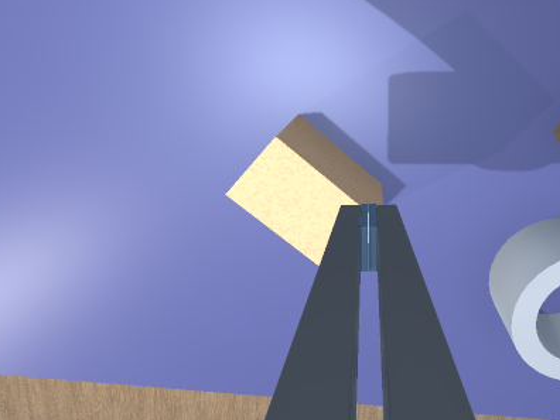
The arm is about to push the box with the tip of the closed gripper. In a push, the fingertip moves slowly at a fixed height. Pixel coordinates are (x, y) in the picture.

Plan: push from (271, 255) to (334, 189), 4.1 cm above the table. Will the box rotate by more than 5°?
Yes.
